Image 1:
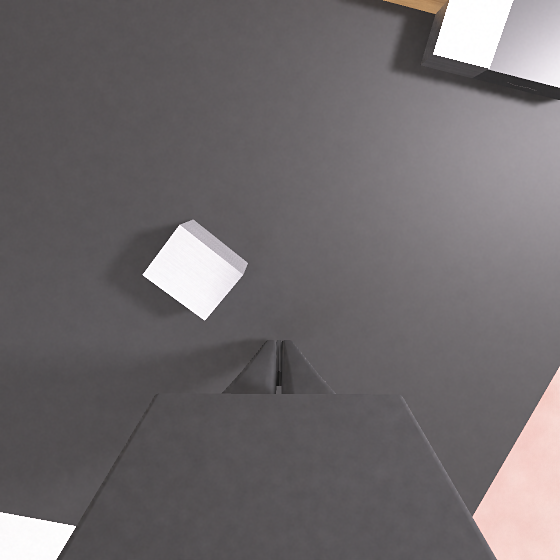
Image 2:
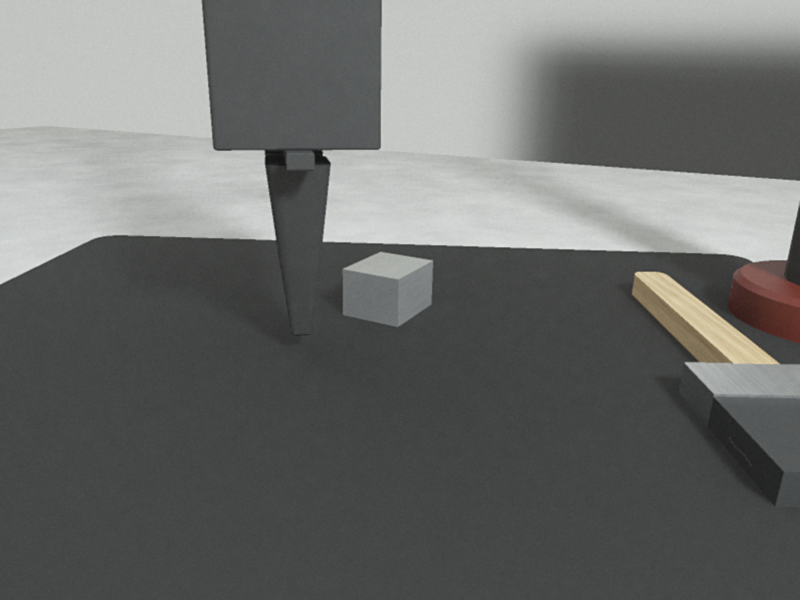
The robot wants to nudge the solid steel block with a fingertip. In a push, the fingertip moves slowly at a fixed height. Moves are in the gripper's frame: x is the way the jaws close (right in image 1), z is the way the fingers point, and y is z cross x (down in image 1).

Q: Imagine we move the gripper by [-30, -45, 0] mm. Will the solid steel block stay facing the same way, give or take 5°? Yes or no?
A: No

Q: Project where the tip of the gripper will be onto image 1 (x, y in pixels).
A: [222, 271]
